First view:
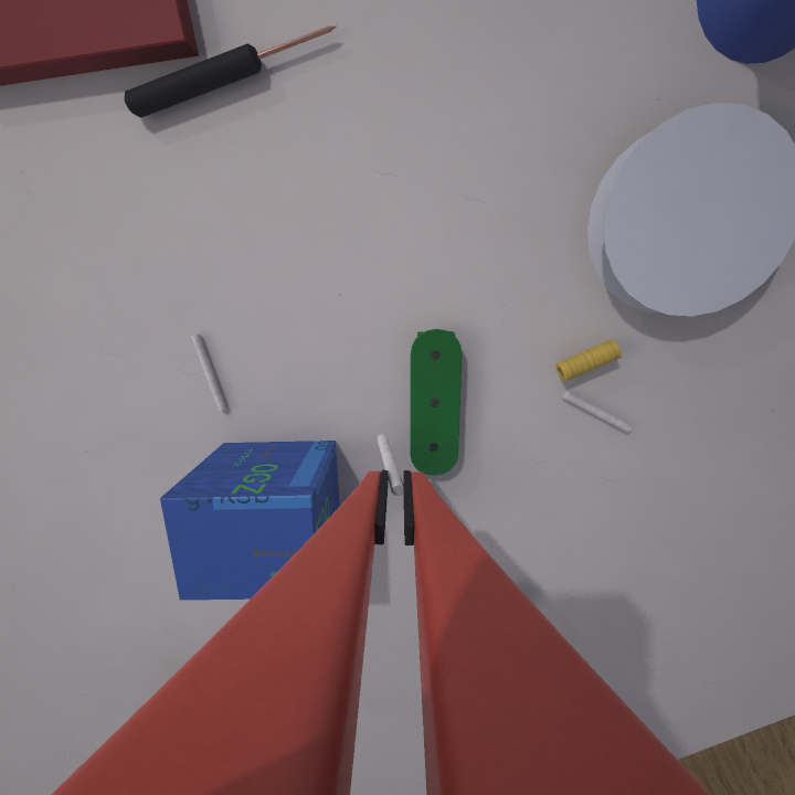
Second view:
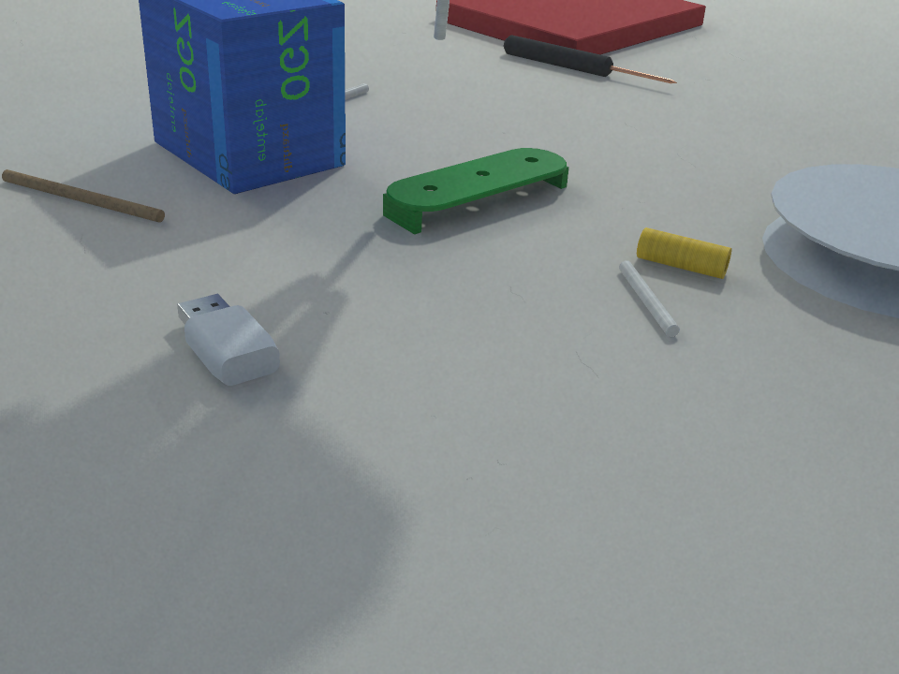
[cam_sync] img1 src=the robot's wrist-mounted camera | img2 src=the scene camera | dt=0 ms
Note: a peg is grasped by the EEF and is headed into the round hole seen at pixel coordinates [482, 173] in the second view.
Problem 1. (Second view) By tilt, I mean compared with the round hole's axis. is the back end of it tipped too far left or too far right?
right

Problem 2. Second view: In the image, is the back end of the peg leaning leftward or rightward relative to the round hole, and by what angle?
Rightward, 3.8°

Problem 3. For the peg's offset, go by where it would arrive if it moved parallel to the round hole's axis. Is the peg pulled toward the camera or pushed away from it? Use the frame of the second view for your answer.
pushed

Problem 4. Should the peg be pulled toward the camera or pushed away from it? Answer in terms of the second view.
pulled

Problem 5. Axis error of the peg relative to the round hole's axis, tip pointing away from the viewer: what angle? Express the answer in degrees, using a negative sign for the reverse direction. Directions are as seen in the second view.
+9.1

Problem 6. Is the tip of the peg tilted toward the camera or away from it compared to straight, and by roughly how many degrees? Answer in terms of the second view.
Away from the camera, 9.1°

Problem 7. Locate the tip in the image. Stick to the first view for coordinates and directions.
(382, 438)

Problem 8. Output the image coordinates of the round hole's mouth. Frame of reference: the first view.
(434, 402)

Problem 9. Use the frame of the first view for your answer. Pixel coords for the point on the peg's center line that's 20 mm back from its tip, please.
(389, 461)

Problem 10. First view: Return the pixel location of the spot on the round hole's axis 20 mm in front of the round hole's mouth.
(438, 414)

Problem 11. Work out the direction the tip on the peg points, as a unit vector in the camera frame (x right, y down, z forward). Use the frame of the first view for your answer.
[-0.16, -0.30, 0.94]

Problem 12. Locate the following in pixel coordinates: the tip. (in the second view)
(439, 38)

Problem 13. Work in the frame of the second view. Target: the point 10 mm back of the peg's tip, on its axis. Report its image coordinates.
(442, 10)

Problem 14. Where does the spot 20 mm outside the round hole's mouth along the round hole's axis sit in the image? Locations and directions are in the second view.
(486, 119)

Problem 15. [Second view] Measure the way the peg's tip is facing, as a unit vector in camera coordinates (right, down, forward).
[-0.11, 0.75, 0.65]

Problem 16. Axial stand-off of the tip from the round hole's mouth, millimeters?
42.3 mm

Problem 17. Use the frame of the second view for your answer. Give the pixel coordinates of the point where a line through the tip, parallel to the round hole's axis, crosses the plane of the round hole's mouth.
(434, 153)

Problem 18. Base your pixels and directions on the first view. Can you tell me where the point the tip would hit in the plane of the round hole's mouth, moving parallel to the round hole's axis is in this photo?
(385, 408)

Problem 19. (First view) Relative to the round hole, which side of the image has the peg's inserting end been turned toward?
Left

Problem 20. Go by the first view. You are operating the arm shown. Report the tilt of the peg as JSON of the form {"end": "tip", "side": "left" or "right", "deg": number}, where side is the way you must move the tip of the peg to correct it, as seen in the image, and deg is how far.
{"end": "tip", "side": "right", "deg": 9.1}
